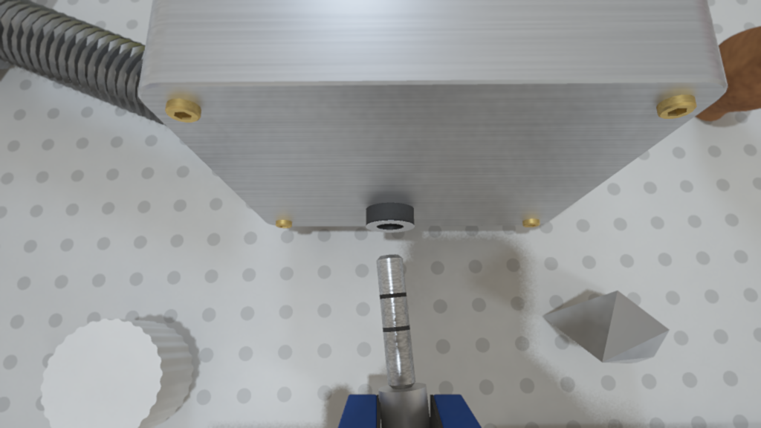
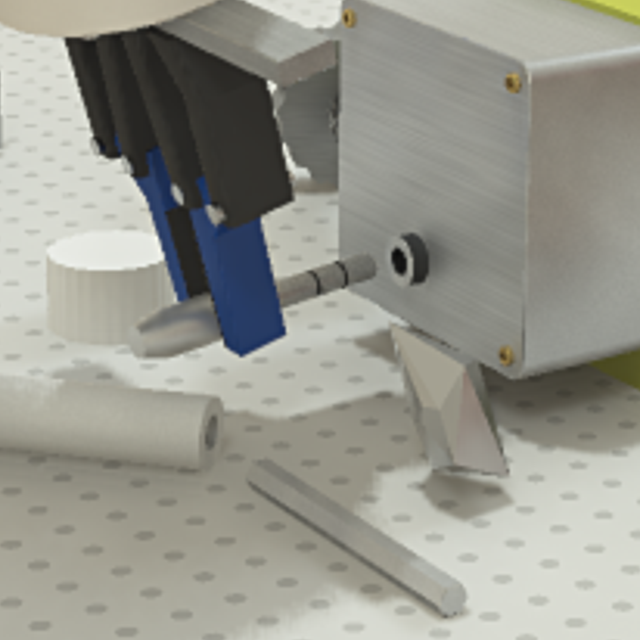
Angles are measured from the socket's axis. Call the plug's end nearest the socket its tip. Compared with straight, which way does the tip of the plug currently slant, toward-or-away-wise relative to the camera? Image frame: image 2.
Away from the camera
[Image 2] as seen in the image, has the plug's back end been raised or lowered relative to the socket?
it's been lowered.
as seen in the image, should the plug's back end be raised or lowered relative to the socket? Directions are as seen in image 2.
it should be raised.
